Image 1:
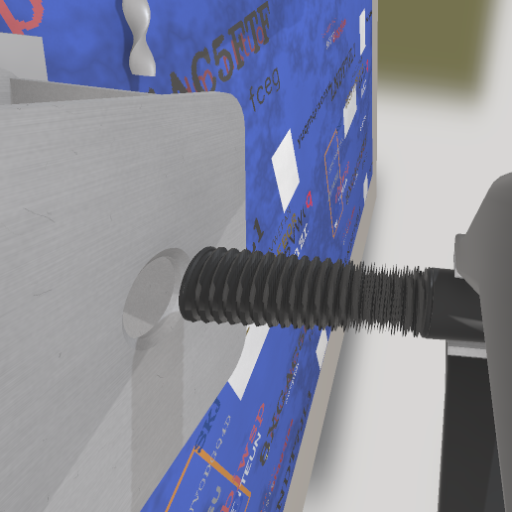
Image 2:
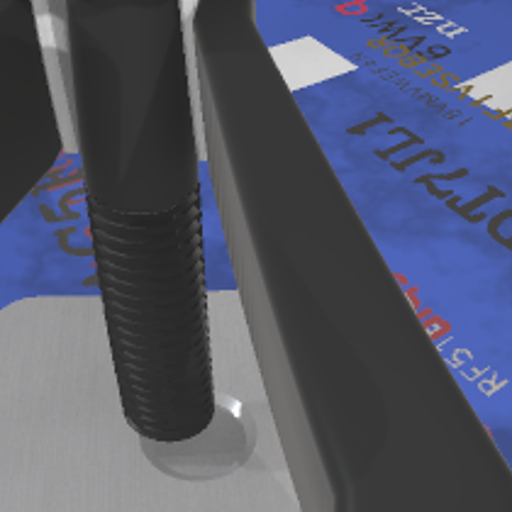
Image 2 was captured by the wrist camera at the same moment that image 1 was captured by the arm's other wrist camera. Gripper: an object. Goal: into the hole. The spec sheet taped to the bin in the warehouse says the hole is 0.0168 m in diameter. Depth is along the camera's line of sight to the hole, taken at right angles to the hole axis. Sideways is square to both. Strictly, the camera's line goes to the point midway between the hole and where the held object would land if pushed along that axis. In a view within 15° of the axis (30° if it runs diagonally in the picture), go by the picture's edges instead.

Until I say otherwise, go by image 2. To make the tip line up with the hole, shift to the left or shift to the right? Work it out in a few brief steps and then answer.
Tip at [169, 409], hole at [197, 433]
Gap along the axis ≈ 7.6 mm
Pushed straight in, it lands at [175, 432]
Its miss has a component of 22.3 px to the left
Scale that way ≈ 5.63 px/mm
Offset = 22.3 / 5.63 = 4.0 mm
Answer: Right
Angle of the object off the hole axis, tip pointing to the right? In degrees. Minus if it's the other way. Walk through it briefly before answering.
Tip at [169, 409]
50 mm back along its center line: [141, 176]
If it were straight, that would be at [127, 188]
The difference has a component of 14.9 px to the right
At about 7.46 px/mm, that's 14.9 / 7.46 = 2.0 mm
Its rear end leans asin(2.0 / 50) = 2° that way, so its tip points to the left
Answer: -2
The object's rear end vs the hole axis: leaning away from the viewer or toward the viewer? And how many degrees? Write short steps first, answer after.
If it were straight, the object would be seen about 36° from end-on
It's seen about 39° from end-on
Its rear end leans 39 - 36 = 3° away from the viewer, so its tip points toward the viewer
Answer: Away, 3°
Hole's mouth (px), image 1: [161, 296]
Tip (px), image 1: [199, 282]
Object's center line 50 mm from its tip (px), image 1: [428, 301]
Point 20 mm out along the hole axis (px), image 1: [256, 305]
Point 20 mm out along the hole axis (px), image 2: [185, 367]
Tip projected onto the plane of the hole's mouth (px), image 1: [162, 278]
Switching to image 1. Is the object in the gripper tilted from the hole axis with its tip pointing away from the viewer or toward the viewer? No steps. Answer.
Toward
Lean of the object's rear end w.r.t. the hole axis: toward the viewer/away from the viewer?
Away
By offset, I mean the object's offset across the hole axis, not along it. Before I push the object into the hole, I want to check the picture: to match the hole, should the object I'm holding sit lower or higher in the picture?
lower
